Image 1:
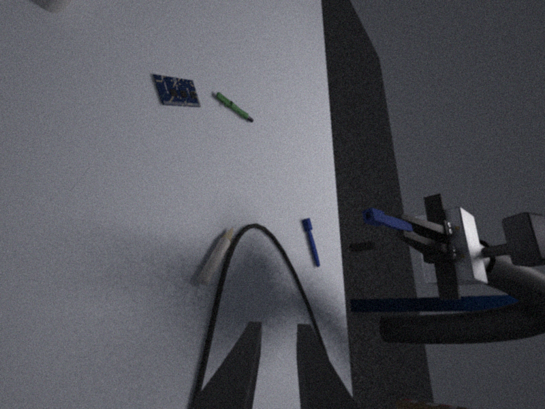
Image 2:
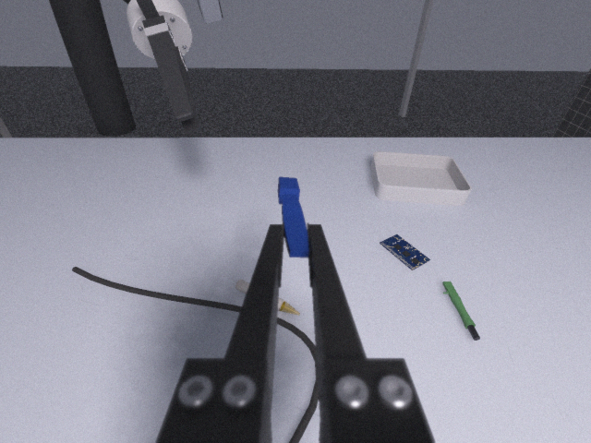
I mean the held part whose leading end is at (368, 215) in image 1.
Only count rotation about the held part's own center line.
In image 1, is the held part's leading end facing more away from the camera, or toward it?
toward
